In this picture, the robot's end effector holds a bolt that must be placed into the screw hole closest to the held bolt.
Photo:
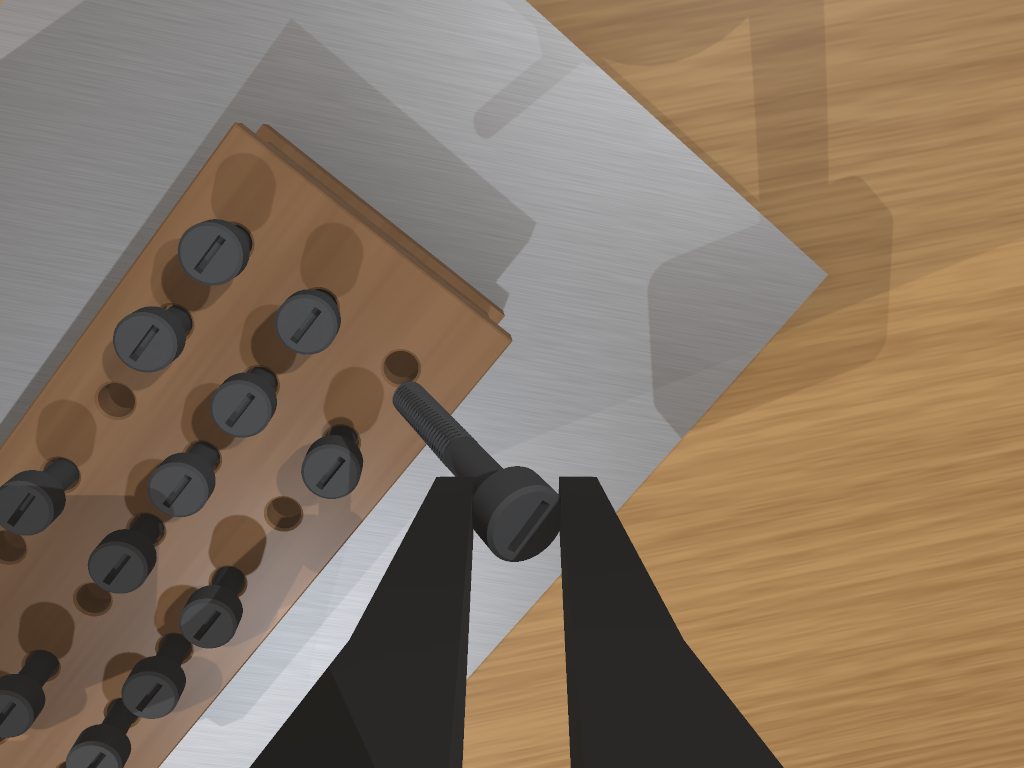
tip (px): (408, 396)
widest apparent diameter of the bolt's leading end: 34 px
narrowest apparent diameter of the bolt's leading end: 29 px
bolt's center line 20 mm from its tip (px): (455, 448)
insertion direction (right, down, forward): [-0.08, -0.27, 0.96]
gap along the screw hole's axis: 33.9 mm
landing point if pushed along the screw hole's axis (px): (415, 349)
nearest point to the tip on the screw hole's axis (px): (390, 420)
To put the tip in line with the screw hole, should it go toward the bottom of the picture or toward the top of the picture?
down
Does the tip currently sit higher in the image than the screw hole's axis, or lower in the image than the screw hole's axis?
higher
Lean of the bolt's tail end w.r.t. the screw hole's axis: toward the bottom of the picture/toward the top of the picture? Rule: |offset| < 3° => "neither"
down
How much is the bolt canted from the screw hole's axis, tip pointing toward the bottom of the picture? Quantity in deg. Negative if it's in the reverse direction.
-8
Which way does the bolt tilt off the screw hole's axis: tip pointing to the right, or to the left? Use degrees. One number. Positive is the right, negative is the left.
-23
